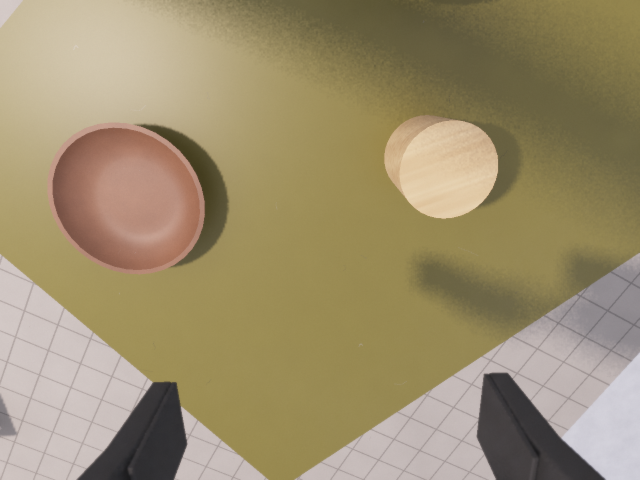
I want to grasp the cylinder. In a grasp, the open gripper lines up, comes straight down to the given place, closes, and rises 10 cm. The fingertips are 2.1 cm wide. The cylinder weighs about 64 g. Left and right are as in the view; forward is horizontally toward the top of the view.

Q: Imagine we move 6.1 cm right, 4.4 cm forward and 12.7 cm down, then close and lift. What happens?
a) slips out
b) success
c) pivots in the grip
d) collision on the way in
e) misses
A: b

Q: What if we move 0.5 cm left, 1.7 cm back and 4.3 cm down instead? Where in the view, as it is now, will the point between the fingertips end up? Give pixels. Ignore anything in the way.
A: (314, 365)

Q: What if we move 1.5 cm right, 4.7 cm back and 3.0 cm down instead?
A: (368, 455)

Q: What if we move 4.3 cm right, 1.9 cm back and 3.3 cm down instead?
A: (447, 387)

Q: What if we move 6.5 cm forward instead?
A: (332, 173)
